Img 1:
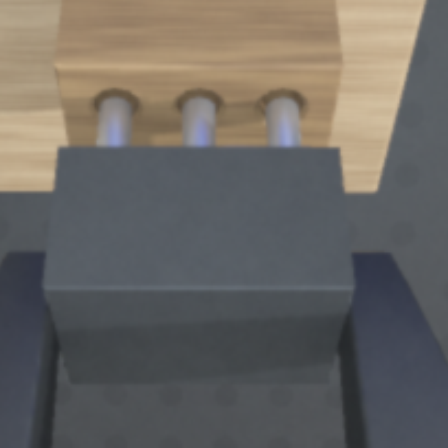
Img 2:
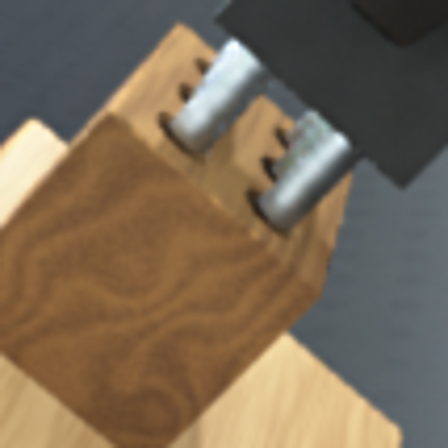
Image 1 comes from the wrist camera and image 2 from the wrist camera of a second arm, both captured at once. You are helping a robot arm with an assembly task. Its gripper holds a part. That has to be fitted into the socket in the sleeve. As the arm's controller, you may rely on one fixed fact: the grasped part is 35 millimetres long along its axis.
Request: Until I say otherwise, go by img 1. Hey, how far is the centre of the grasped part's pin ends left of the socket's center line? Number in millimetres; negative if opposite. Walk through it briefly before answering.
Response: Leading end at [199, 138], socket at [198, 137]
Gap along the axis ≈ 0.2 mm
Pushed straight in, it lands at [199, 137]
Its miss has a component of 0.2 px right
Scale that way ≈ 6.65 px/mm
Offset = 0.2 / 6.65 = 0.0 mm
Final answer: 0.0
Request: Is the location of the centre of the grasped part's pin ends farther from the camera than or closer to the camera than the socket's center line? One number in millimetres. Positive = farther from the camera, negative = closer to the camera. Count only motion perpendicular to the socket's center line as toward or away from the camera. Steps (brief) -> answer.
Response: Img 1: leading end at [199, 138], socket at [198, 137]
Img 2: leading end at [247, 144], socket at [246, 145]
Let g be the gap along the axis, d the offset away from img 1's camera, and s the offset to the right in img 1
s ≈ 0.0 mm
In img 1 it looks 0.1 mm out along the axis: 0.73 g + 0.68 d = 0.1
In img 2 it looks 0.0 mm across the axis (right is positive): 1.0 d - 0.09 s = 0.0
Solving: g = 0.1 mm, d = 0.0 mm
Final answer: 0.0
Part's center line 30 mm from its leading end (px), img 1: [199, 307]
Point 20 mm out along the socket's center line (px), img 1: [198, 244]
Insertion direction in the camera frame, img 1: [0.00, -0.85, 0.53]
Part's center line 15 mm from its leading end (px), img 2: [340, 47]
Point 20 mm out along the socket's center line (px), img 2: [369, 15]
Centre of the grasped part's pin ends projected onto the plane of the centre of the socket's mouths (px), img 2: [246, 145]
